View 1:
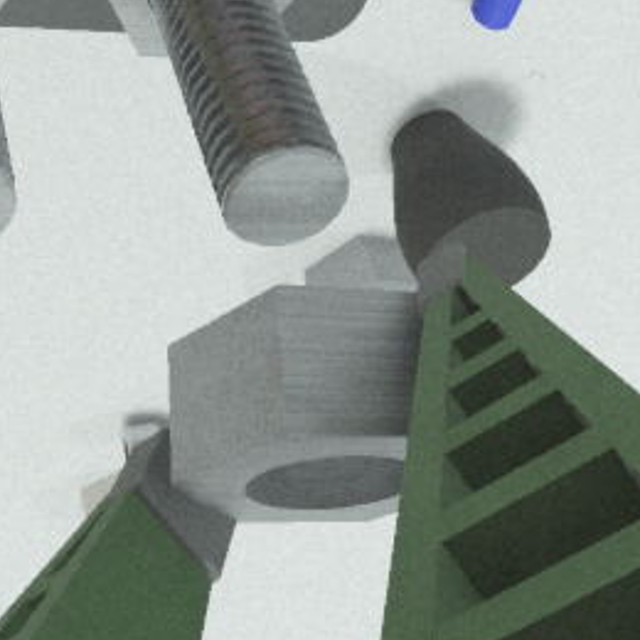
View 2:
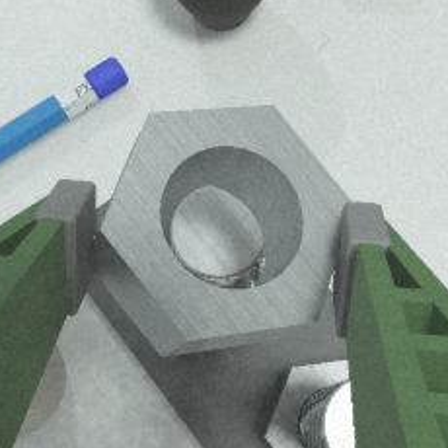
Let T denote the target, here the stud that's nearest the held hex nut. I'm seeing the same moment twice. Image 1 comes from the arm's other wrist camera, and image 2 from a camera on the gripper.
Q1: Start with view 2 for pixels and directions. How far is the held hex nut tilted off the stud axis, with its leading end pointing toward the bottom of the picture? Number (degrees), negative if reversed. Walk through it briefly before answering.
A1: Leading end at [202, 247]
10 mm back along its center line: [219, 229]
If it were straight, that would be at [200, 232]
The difference has a component of 3.2 px toward the top of the picture
At about 6.72 px/mm, that's 3.2 / 6.72 = 0.5 mm
Its back end leans asin(0.5 / 10) = 3° that way, so its leading end points toward the bottom of the picture
So: +3

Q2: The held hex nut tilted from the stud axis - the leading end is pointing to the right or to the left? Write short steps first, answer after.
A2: Leading end at [202, 247]
10 mm back along its center line: [219, 229]
If it were straight, that would be at [200, 232]
The difference has a component of 19.7 px to the right
At about 6.91 px/mm, that's 19.7 / 6.91 = 2.9 mm
Its back end leans asin(2.9 / 10) = 17° that way, so its leading end points to the left
So: left

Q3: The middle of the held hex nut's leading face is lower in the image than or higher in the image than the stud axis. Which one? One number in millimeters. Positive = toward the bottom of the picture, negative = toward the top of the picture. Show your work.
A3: Leading end at [202, 247], stud at [219, 230]
Gap along the axis ≈ 33.4 mm
Pushed straight on, it lands at [208, 283]
Its miss has a component of 52.9 px toward the bottom of the picture
Scale that way ≈ 5.0 px/mm
Offset = 52.9 / 5.0 = 10.6 mm
So: +10.6
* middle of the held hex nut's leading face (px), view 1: [322, 349]
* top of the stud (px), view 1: [288, 202]
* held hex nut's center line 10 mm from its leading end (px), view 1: [329, 427]
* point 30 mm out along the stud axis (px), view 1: [349, 364]
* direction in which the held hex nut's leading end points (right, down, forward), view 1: [-0.09, -0.93, 0.37]
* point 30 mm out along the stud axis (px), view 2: [216, 188]
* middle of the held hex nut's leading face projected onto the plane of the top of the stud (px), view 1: [252, 159]
